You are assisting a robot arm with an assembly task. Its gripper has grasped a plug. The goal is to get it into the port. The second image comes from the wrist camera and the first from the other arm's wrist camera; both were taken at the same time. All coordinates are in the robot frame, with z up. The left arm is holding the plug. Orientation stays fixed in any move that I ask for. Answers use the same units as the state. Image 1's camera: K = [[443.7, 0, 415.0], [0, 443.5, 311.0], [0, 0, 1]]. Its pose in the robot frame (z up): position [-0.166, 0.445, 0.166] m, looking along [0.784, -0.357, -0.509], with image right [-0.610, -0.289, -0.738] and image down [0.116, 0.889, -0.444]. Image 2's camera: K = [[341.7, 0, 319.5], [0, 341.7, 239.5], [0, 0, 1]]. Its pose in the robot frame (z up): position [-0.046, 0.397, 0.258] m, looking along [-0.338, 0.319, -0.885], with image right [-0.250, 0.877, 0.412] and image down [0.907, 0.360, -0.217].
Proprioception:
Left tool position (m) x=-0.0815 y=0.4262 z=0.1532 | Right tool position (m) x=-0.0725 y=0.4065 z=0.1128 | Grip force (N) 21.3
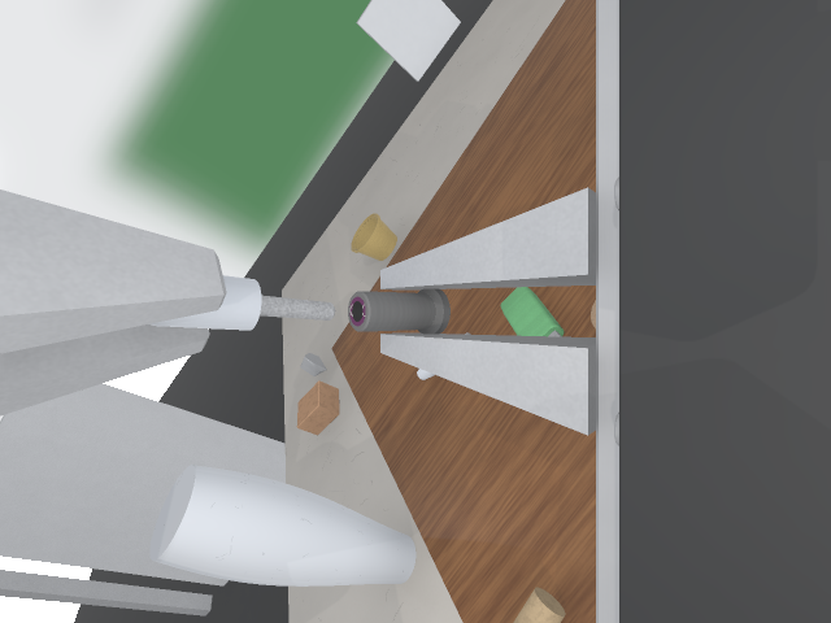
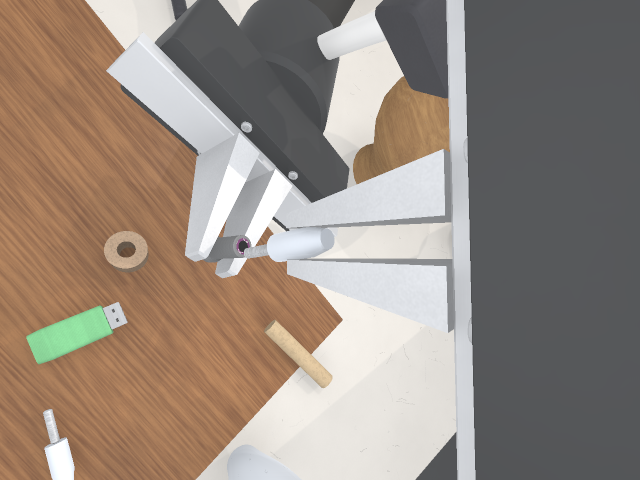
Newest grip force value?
21.3 N
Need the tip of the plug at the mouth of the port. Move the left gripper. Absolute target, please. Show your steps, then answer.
Now at x=-0.0815 y=0.4262 z=0.1532
Move by x=-0.0032 y=-0.0018 z=-0.0043
x: -0.0815 - 0.0032 = -0.0847
y: 0.4262 - 0.0018 = 0.4244
z: 0.1532 - 0.0043 = 0.1489
Final answer: x=-0.0847 y=0.4244 z=0.1489
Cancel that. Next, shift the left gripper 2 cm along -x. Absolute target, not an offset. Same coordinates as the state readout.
x=-0.1015 y=0.4262 z=0.1532
